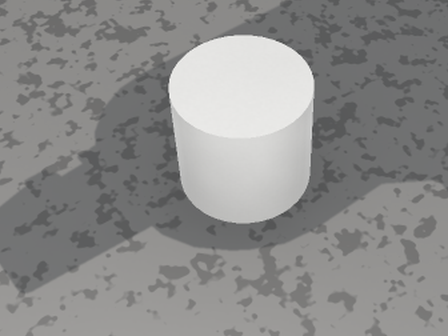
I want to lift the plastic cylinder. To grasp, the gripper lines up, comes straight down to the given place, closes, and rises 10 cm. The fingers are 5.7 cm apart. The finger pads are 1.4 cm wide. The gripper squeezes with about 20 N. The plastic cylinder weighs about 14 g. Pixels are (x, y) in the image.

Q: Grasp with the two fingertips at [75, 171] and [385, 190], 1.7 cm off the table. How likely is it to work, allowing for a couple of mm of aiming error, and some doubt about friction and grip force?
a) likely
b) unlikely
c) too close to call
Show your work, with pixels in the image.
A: Way in: clear.
The fingers overlap it by 0.9 cm from their tips.
They only catch its edge, so the first finger pushes it aside.
Answer: b
